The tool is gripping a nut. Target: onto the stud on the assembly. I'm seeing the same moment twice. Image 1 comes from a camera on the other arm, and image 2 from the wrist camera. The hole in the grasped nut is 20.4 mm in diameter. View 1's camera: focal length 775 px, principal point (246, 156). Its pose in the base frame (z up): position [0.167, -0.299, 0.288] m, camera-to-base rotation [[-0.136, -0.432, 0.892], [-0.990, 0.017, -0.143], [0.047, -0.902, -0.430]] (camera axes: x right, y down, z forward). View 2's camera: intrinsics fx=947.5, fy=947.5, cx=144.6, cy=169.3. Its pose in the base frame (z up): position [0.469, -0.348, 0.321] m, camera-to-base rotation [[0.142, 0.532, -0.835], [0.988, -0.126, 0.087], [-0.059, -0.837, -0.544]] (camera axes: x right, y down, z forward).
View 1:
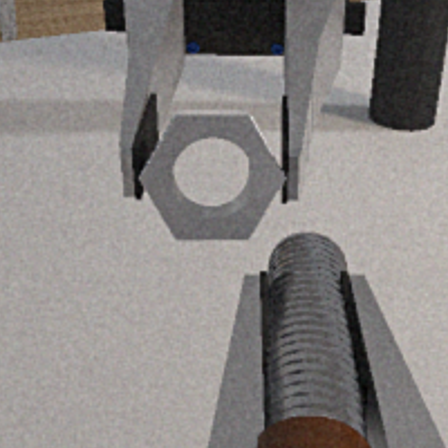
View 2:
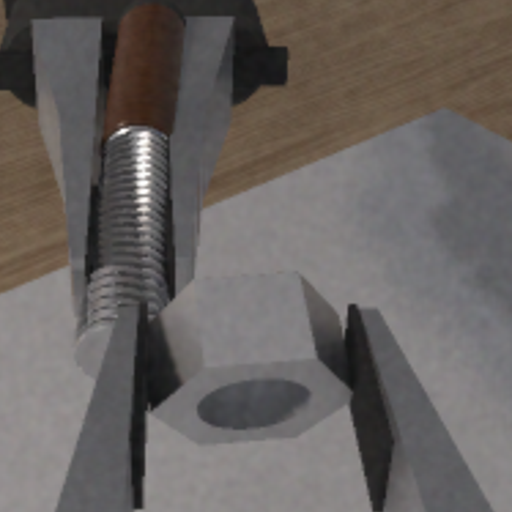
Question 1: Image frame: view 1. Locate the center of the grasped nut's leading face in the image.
(212, 178)
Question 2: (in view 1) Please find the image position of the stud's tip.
(307, 265)
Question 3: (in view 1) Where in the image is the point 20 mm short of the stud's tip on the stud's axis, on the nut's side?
(306, 230)
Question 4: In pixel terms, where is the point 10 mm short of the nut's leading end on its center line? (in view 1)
(212, 172)
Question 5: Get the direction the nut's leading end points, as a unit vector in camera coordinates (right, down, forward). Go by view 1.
[0.07, 0.12, -0.99]
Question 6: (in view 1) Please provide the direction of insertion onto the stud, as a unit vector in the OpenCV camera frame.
[-0.06, 0.34, -0.94]
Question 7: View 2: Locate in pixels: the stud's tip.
(119, 357)
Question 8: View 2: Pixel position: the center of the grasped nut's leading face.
(240, 320)
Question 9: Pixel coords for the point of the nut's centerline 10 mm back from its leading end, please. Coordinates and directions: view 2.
(248, 369)
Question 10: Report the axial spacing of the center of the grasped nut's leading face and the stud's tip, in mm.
7 mm
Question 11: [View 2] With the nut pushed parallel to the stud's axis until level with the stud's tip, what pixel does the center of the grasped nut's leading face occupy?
(239, 294)
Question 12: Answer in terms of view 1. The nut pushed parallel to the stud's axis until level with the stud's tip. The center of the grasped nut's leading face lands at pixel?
(210, 189)
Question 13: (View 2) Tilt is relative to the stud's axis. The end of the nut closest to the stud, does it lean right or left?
It leans left.
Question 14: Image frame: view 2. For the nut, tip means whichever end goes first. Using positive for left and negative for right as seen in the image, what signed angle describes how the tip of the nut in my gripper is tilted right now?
8°
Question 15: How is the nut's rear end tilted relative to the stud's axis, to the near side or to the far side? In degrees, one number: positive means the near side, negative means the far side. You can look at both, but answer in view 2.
-13
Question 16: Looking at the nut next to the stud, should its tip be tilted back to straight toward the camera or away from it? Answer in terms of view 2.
Its tip should be tilted back away from the camera.
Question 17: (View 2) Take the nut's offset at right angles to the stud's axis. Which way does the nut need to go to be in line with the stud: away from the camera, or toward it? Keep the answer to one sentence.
It needs to go away from the camera.
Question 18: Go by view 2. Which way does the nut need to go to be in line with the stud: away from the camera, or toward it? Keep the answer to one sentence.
It needs to go away from the camera.
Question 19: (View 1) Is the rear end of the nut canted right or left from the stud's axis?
left
